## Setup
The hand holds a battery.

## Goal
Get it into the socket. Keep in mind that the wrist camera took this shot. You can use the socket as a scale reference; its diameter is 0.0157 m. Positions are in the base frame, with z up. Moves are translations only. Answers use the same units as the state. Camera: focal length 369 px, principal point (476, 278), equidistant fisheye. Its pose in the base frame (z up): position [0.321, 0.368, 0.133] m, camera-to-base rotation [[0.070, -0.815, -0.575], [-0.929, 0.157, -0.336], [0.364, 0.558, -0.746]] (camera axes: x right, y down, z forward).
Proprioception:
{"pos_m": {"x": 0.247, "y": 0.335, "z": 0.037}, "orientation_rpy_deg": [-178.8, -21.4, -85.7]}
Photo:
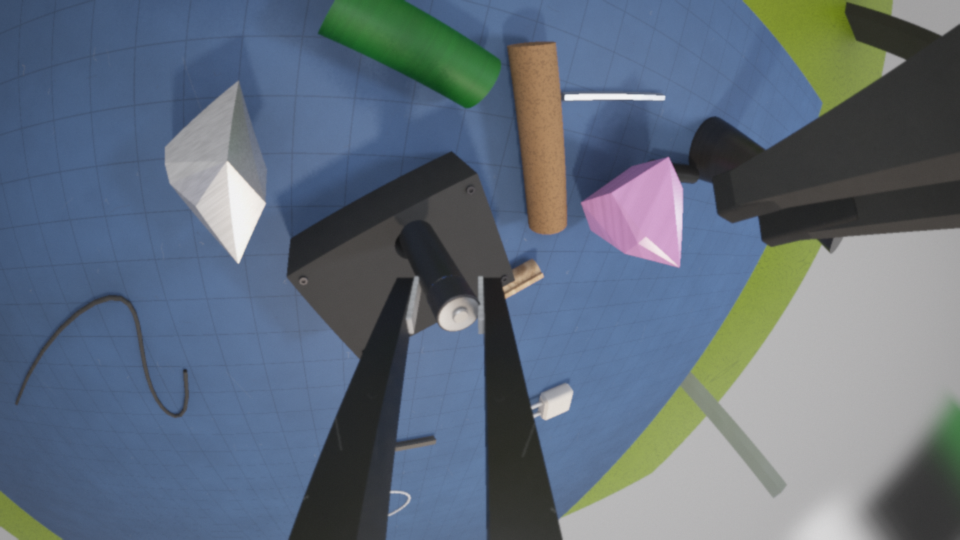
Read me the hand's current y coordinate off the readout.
0.335 m
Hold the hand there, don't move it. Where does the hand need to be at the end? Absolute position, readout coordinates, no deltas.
{"x": 0.247, "y": 0.335, "z": 0.037}
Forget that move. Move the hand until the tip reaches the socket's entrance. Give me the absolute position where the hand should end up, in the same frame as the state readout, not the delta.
{"x": 0.238, "y": 0.335, "z": 0.028}
